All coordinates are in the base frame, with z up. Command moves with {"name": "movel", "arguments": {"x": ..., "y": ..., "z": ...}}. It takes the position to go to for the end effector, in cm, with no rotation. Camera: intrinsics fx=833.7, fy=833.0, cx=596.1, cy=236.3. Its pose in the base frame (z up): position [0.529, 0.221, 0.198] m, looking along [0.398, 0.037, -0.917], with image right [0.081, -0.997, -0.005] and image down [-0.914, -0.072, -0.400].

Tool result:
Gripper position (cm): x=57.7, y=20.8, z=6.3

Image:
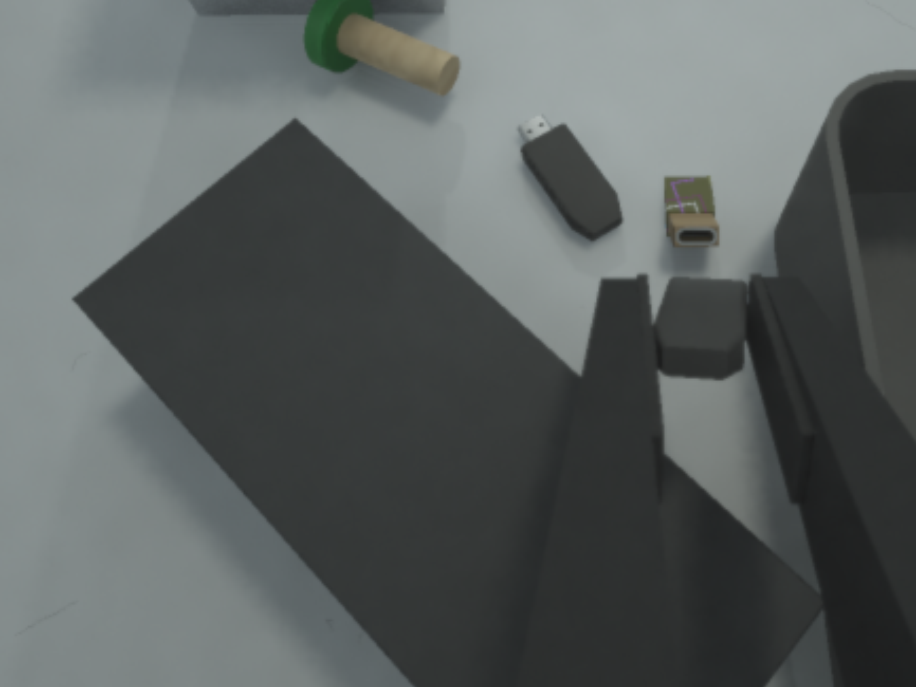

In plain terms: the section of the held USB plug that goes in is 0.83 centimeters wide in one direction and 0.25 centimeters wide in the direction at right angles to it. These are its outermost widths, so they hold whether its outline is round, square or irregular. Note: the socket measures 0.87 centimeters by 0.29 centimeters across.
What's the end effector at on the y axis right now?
20.8
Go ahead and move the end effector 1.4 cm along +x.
{"name": "movel", "arguments": {"x": 59.1, "y": 20.8, "z": 6.3}}
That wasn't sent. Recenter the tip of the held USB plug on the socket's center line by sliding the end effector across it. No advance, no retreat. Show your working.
Now at x=57.7, y=20.8, z=6.3
Move by x=-0.2, y=-0.3, z=-0.1
x: 57.7 - 0.2 = 57.5
y: 20.8 - 0.3 = 20.5
z: 6.3 - 0.1 = 6.2
=> {"name": "movel", "arguments": {"x": 57.5, "y": 20.5, "z": 6.2}}
